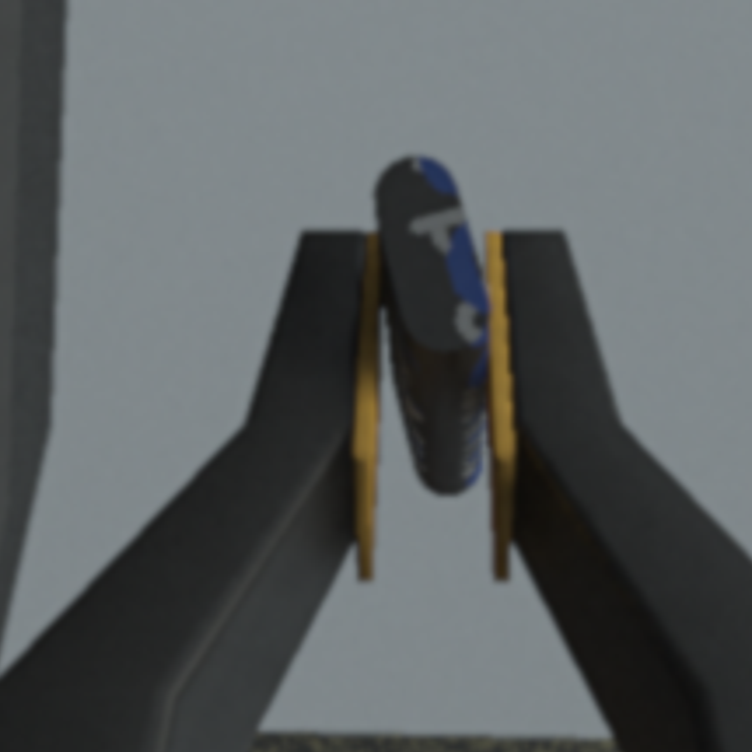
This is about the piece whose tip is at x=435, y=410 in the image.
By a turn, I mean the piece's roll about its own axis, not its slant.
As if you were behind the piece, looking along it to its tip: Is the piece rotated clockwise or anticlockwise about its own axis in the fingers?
anticlockwise
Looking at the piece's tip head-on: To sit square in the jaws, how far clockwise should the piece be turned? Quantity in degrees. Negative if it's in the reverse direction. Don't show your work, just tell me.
-15
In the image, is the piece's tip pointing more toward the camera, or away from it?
away
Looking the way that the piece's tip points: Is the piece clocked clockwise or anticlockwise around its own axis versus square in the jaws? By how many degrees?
15 degrees anticlockwise
